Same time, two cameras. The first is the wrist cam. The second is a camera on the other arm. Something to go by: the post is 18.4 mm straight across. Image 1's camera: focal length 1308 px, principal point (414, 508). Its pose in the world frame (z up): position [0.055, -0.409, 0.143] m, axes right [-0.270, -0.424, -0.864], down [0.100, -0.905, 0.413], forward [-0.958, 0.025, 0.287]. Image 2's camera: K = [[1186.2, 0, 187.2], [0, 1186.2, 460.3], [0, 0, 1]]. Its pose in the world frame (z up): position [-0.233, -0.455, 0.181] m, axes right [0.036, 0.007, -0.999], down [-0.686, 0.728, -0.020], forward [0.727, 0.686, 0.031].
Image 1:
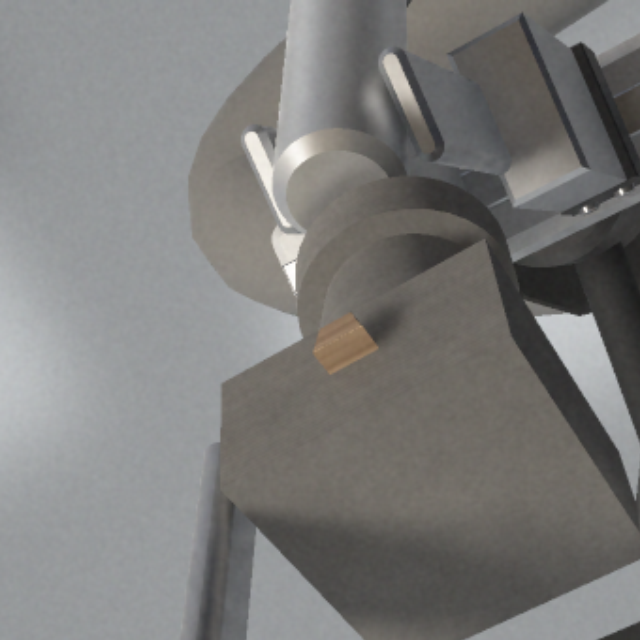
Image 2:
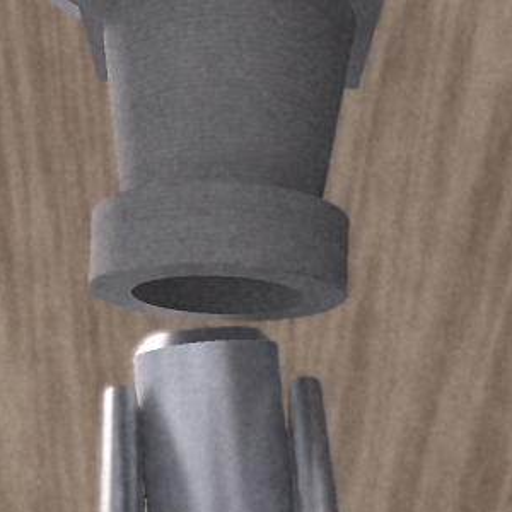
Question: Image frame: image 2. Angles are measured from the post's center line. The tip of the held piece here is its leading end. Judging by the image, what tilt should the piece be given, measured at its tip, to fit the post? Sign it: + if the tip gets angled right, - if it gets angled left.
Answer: 7°
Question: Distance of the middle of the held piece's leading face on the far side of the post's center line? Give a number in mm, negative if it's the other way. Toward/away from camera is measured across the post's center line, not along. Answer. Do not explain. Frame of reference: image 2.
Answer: -13.4
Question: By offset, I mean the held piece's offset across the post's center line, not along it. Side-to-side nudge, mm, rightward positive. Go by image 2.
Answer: -2.0 mm
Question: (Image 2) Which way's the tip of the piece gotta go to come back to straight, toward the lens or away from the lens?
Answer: Away
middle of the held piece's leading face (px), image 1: (403, 272)
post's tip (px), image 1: (340, 197)
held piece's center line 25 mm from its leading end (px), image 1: (421, 381)
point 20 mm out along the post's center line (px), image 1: (335, 293)
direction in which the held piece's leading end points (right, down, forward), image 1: [-0.10, -0.67, 0.73]
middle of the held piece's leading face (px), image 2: (217, 296)
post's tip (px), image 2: (204, 335)
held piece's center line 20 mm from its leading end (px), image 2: (224, 127)
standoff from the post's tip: 2.5 mm
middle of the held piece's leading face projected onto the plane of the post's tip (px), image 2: (219, 318)
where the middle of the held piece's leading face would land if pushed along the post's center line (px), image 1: (402, 261)
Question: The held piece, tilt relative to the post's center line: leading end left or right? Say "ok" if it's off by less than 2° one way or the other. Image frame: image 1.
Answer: left
